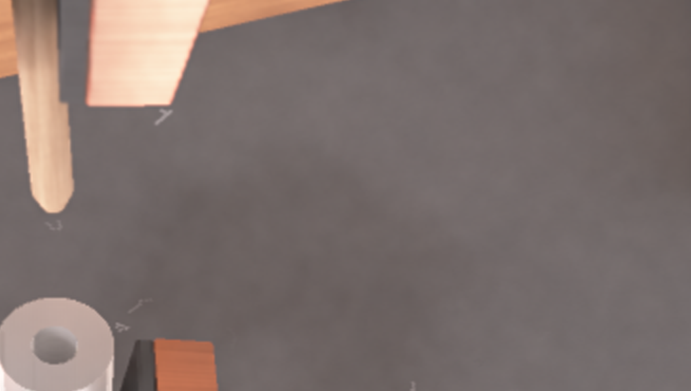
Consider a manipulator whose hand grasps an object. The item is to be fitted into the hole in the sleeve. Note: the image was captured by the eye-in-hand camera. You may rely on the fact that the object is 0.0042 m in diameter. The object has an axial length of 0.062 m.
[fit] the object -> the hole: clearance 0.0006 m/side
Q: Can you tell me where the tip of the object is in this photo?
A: (53, 203)

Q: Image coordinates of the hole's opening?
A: (54, 345)

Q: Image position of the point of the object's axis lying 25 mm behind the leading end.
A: (38, 35)

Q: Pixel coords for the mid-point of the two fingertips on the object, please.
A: (26, 18)

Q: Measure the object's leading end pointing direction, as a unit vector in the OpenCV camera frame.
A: [0.04, 0.51, 0.86]

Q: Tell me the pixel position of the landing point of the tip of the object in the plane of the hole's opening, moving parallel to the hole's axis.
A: (54, 338)

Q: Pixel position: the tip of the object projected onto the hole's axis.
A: (54, 210)

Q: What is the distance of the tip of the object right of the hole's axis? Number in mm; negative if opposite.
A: 0

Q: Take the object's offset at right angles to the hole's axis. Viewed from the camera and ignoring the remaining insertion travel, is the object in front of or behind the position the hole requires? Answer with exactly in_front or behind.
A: behind

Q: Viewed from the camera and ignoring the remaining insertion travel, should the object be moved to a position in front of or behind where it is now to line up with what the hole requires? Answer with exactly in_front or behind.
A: in_front

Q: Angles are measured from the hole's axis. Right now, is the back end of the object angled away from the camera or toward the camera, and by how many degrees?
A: Toward the camera, 3 degrees

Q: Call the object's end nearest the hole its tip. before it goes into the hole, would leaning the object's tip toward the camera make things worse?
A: no

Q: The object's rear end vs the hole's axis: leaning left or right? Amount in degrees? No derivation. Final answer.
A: Left, 3 degrees

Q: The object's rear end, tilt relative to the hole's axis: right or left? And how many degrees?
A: Left, 3 degrees
